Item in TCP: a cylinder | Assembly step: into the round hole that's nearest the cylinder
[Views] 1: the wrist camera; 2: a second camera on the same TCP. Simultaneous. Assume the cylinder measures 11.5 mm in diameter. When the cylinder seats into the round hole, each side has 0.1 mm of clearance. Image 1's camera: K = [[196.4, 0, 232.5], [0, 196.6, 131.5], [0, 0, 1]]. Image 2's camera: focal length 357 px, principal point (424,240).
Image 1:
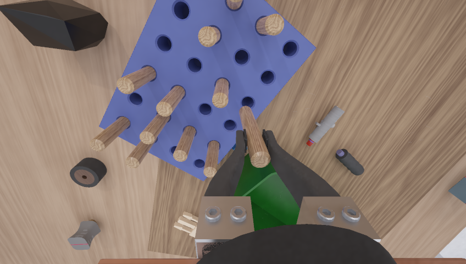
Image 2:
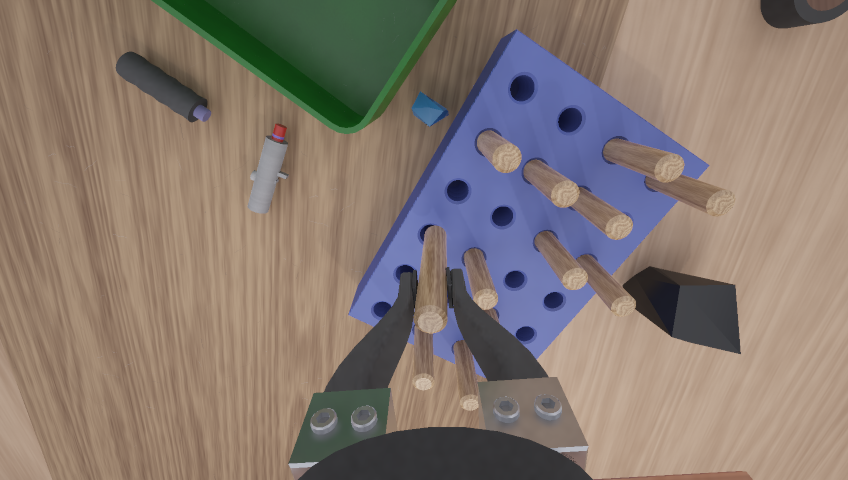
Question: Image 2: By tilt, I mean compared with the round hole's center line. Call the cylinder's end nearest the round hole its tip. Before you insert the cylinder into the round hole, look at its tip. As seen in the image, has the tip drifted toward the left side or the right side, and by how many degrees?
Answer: The right side, 3 degrees

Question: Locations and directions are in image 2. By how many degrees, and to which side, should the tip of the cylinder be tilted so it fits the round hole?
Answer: 3° to the left

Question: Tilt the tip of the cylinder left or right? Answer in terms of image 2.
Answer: Left

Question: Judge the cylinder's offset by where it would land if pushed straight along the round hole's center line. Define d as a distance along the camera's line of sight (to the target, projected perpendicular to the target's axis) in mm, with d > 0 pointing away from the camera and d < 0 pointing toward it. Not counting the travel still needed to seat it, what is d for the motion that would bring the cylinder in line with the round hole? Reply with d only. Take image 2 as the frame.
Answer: 4

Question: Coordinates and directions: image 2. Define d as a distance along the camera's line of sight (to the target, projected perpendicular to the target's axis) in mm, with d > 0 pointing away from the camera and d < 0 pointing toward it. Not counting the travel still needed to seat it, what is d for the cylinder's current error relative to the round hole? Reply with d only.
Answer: -4

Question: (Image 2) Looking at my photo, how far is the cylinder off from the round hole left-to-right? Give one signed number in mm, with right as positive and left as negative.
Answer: +3 mm

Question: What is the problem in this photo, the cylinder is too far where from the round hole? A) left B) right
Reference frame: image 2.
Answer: B
